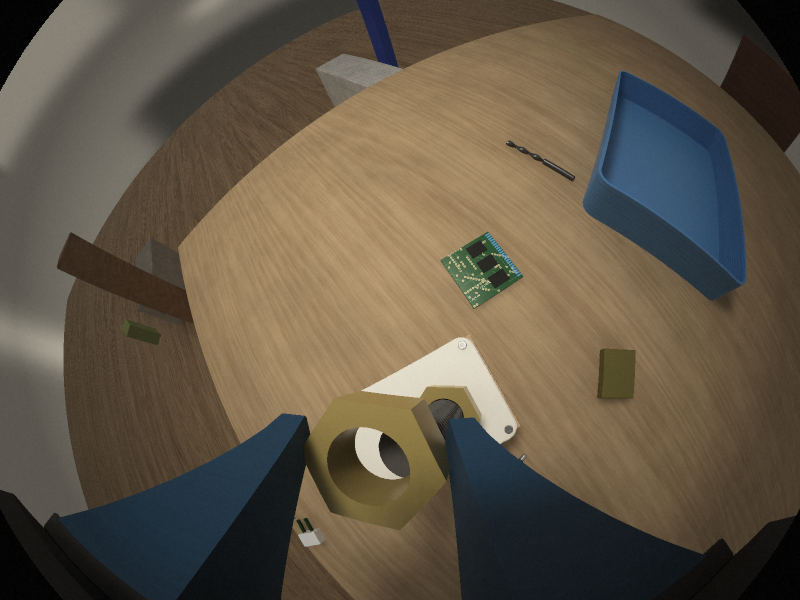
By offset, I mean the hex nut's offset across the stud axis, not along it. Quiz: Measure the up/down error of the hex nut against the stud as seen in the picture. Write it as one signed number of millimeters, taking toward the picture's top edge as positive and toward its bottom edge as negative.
+1.8 mm
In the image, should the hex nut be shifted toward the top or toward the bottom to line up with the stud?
Toward the bottom
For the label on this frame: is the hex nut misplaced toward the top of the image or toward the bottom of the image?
Top
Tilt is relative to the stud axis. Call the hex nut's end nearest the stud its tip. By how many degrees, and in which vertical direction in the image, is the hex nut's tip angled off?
3° up
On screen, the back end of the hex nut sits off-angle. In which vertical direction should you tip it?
Up
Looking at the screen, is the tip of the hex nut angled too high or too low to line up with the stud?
Too high
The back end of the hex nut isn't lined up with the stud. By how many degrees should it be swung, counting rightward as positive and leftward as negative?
-4°
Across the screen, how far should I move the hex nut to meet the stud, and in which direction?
4.5 mm to the right
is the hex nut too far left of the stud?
yes
